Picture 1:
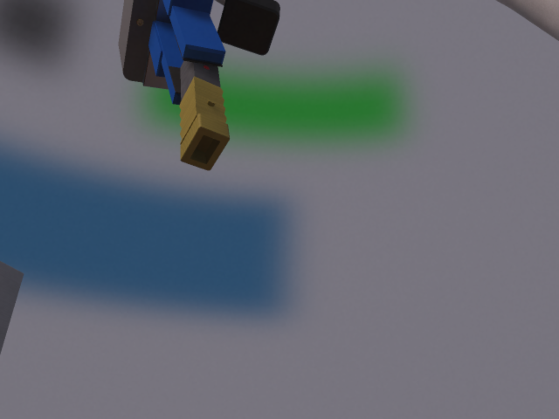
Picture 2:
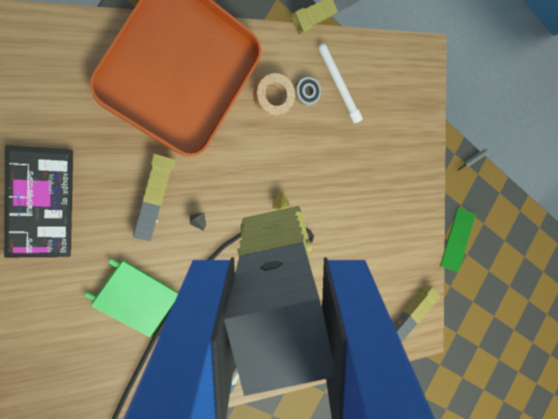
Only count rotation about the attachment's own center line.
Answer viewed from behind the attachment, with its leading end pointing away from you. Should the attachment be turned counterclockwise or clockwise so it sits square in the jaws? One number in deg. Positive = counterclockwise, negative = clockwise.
-12

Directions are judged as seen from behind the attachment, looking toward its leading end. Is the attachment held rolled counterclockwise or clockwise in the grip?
counterclockwise
